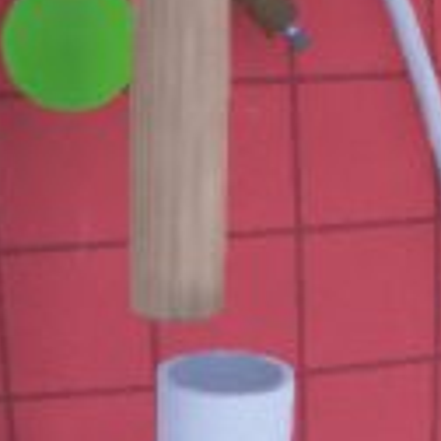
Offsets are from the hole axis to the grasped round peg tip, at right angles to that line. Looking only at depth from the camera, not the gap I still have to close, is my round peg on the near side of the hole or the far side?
It's on the far side.
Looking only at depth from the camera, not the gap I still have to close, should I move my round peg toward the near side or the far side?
Toward the near side.
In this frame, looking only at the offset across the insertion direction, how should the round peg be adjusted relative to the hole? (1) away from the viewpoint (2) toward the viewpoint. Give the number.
2
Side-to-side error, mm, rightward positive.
-8.7 mm
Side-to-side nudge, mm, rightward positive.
8.7 mm
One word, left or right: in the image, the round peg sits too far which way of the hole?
left
